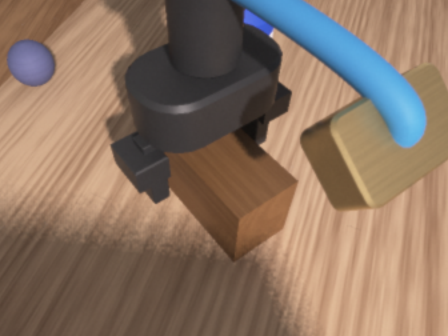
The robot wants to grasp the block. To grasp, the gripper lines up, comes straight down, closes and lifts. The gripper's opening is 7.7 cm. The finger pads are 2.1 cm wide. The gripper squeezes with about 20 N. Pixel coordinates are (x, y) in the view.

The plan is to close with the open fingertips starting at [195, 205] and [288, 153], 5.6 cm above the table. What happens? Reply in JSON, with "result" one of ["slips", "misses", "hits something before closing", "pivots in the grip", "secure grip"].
{"result": "secure grip"}
